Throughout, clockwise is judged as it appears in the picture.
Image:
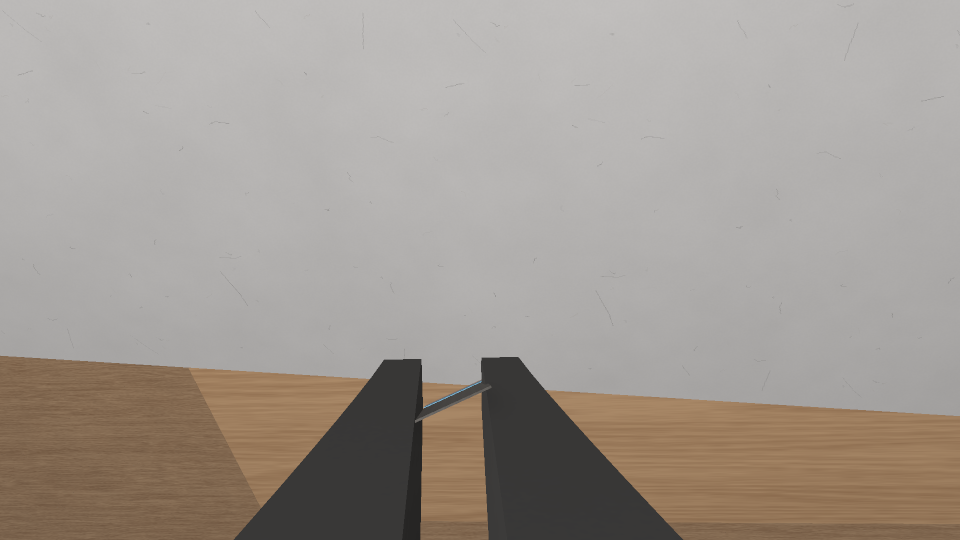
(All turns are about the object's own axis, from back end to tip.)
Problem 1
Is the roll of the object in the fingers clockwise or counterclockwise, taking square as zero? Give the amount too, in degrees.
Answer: counterclockwise, 23°

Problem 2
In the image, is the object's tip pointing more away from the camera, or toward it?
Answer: away

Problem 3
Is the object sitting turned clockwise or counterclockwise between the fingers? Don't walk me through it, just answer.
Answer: counterclockwise
